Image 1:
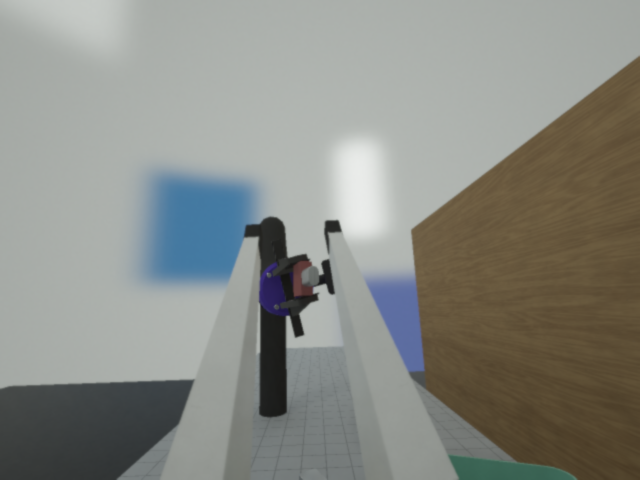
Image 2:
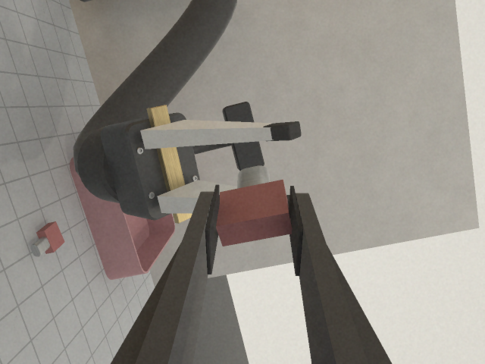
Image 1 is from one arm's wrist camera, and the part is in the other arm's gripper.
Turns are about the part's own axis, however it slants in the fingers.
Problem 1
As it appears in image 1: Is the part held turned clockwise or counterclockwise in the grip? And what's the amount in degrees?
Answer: clockwise, 13°

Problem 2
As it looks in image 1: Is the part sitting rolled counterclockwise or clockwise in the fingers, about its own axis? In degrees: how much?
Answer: clockwise, 13°

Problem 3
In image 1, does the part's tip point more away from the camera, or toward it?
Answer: toward

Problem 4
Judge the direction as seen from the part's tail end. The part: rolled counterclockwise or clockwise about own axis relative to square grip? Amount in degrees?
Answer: counterclockwise, 13°

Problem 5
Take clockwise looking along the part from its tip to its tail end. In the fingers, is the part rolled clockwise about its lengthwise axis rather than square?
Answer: yes
